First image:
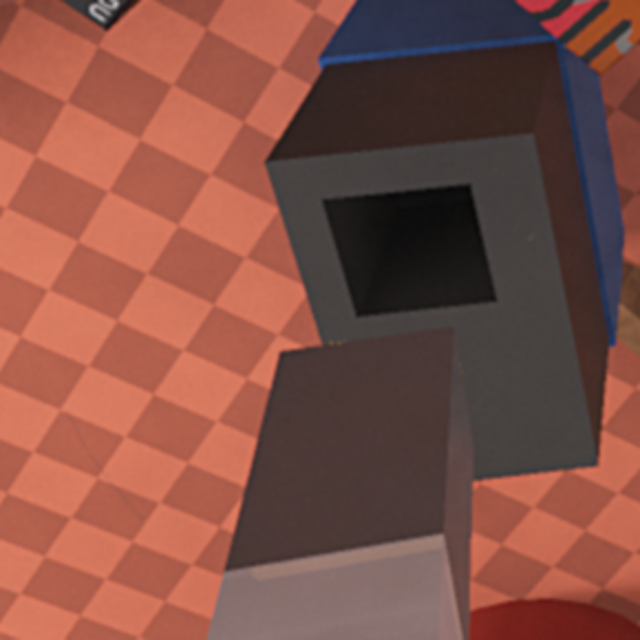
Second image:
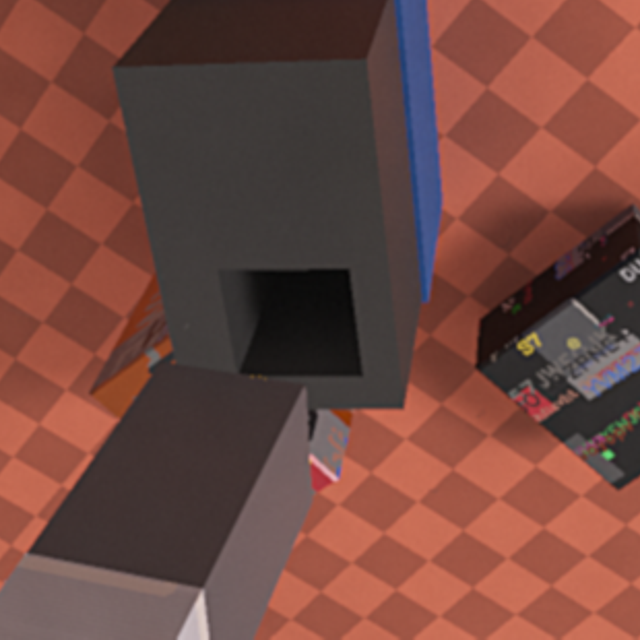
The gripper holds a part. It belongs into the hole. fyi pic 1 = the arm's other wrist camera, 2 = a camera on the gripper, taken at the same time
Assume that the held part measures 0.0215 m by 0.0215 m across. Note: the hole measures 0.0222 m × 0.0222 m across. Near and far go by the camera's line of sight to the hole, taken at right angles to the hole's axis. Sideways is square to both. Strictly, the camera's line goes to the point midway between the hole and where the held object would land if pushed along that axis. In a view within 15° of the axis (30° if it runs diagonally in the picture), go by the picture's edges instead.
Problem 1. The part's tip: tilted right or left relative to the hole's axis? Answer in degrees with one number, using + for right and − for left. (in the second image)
8
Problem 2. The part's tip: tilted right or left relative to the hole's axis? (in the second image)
right
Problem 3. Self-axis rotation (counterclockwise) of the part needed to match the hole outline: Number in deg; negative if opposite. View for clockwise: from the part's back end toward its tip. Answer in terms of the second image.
4
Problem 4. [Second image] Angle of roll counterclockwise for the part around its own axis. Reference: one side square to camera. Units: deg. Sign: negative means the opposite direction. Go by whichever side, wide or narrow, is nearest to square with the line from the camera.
26
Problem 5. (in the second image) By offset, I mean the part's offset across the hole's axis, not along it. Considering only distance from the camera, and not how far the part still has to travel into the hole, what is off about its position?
It is too close to the camera
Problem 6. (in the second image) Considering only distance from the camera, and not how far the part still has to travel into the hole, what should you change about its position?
Move it farther from the camera
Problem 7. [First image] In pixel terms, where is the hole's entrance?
(412, 252)
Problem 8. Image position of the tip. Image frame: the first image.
(381, 402)
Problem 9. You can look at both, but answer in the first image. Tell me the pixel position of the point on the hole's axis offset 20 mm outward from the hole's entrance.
(381, 336)
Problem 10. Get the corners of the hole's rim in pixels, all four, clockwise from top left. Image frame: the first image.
(321, 199), (470, 183), (497, 301), (356, 317)
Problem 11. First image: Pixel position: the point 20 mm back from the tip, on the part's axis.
(365, 519)
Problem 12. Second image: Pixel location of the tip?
(237, 432)
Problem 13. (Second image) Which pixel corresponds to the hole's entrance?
(291, 324)
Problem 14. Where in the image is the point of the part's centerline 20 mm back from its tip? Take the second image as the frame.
(177, 541)
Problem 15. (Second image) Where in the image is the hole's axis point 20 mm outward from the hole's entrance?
(264, 406)
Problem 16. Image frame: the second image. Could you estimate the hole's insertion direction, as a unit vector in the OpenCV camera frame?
[0.09, -0.42, 0.90]
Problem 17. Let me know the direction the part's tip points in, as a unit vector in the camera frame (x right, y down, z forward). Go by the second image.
[0.22, -0.41, 0.89]
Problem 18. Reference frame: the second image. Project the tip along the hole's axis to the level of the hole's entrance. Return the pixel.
(281, 307)
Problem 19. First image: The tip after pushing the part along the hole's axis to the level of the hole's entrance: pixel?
(425, 269)
